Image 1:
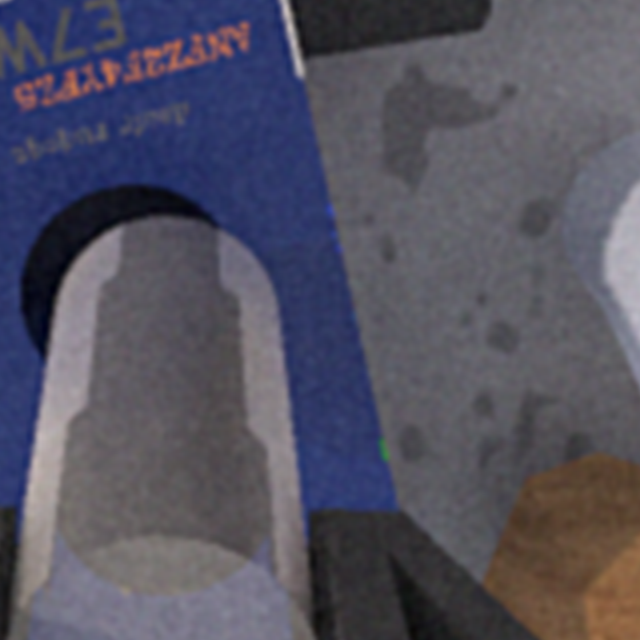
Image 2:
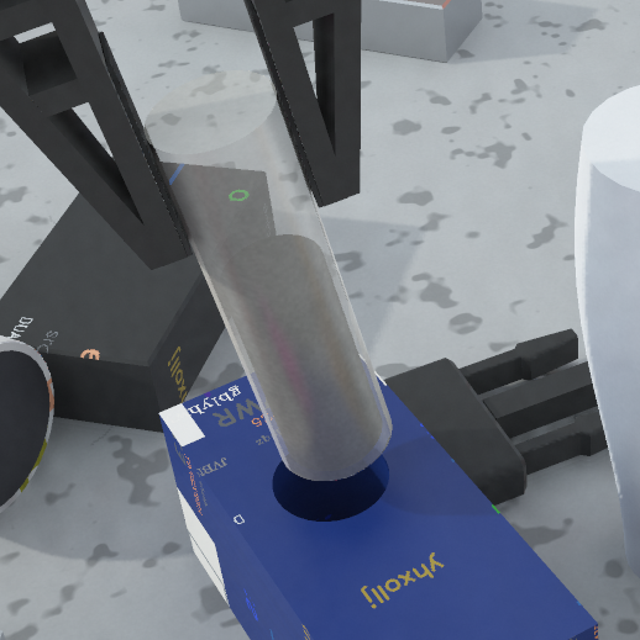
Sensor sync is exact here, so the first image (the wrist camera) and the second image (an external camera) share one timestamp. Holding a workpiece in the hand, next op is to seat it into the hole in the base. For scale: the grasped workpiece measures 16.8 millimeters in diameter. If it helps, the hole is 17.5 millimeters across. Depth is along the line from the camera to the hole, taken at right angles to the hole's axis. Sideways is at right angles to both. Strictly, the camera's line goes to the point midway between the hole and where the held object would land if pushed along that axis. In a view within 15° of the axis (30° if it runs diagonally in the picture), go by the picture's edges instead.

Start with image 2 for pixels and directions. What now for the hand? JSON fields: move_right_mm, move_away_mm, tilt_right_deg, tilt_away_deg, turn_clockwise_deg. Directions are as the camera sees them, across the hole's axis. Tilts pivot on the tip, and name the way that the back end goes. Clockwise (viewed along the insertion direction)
{"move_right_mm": -1.8, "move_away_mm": -0.1, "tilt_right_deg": 9, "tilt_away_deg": 1, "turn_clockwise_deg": 0}
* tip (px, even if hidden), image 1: (167, 320)
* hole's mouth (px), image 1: (130, 291)
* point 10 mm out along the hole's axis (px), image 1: (148, 332)
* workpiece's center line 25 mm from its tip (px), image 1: (165, 441)
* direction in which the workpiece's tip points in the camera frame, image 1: [0.00, -0.34, 0.94]
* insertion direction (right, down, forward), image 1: [-0.16, -0.34, 0.93]
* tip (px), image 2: (337, 441)
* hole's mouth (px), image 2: (330, 478)
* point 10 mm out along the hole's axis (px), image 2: (322, 429)
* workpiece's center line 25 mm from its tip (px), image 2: (289, 317)
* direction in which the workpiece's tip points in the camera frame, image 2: [0.24, 0.73, 0.64]
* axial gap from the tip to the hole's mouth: 7.1 mm
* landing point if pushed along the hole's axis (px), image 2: (342, 475)
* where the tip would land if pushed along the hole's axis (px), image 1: (153, 292)
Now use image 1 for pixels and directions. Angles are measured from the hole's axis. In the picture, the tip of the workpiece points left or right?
right
